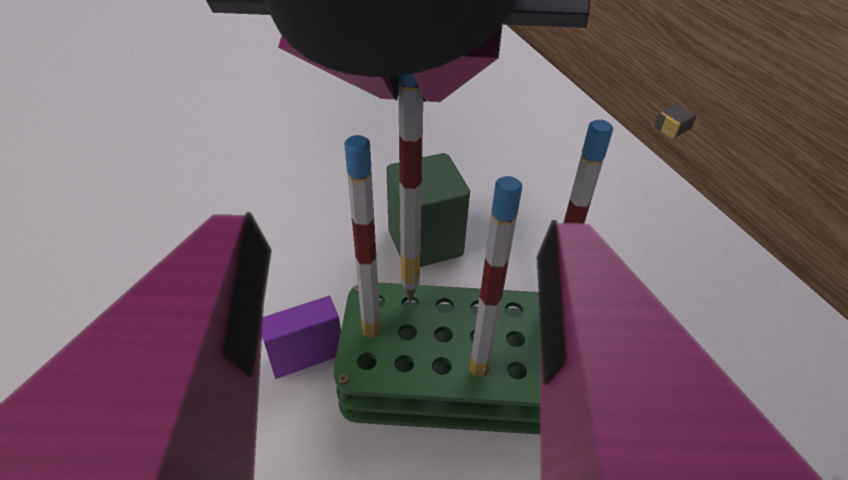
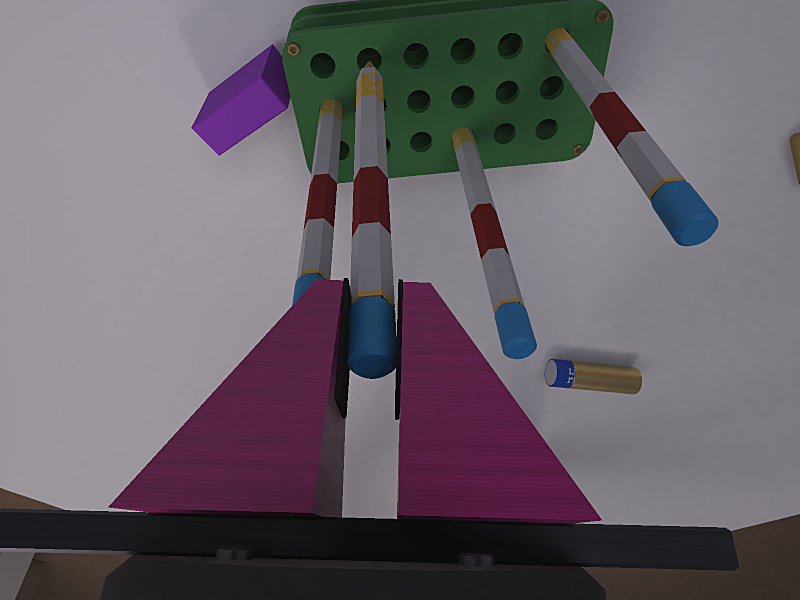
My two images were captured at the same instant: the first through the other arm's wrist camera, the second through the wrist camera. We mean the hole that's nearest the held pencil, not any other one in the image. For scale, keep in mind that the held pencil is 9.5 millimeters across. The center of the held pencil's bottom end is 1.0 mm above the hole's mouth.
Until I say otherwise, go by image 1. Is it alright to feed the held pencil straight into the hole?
Yes. It's lined up and straight, so slide it straight in.
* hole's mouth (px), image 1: [410, 303]
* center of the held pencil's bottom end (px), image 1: [410, 302]
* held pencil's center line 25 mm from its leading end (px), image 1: [410, 271]
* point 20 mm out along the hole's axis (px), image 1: [410, 279]
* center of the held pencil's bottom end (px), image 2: [369, 62]
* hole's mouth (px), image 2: [369, 61]
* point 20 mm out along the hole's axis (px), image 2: [369, 82]
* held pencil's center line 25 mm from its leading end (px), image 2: [369, 89]
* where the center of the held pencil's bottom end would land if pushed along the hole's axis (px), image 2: [369, 61]
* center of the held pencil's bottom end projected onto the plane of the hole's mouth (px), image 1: [410, 303]
